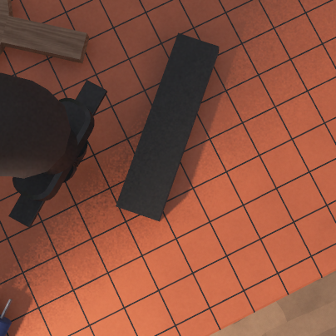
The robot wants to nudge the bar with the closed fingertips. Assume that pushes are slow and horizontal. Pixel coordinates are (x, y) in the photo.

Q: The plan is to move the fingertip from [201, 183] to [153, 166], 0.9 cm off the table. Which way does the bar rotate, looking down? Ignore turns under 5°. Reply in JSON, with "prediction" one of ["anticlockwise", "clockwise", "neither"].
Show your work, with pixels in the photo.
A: In the photo, it goes mostly left.
The center of mass is at [168, 126].
The push's line passes below the center of mass.
Pushing left, below the center of mass, turns it clockwise.
Answer: {"prediction": "clockwise"}
